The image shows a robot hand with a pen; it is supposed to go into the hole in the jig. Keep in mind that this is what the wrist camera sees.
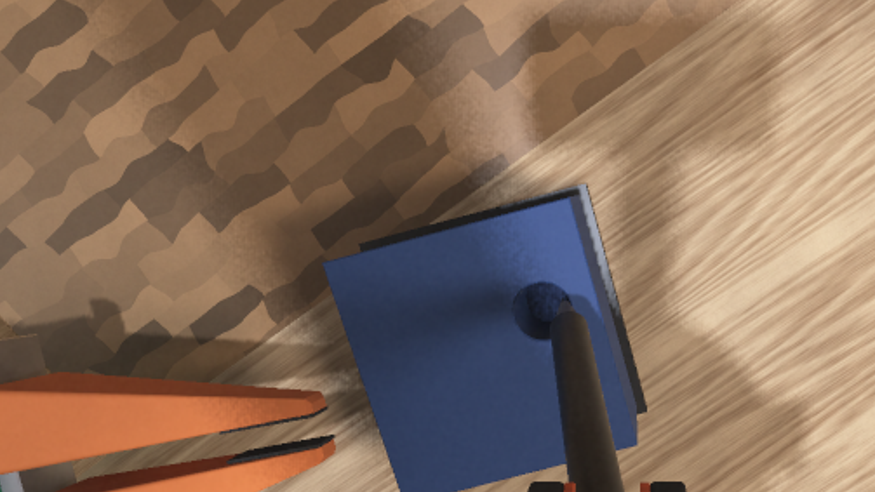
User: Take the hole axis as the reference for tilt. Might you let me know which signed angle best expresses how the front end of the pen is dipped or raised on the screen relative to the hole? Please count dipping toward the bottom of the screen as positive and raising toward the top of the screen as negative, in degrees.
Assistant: -15°

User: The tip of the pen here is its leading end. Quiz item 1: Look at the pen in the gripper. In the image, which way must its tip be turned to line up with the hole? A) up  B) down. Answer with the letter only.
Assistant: B

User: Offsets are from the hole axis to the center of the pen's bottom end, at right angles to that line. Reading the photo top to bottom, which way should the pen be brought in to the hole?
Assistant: Toward the bottom

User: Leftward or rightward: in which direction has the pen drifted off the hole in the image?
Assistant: Rightward

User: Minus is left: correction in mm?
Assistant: -7 mm

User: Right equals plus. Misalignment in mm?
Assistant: 7 mm

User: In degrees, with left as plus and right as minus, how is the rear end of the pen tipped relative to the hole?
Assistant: -8°

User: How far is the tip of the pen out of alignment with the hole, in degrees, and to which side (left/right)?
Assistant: 8 degrees, left
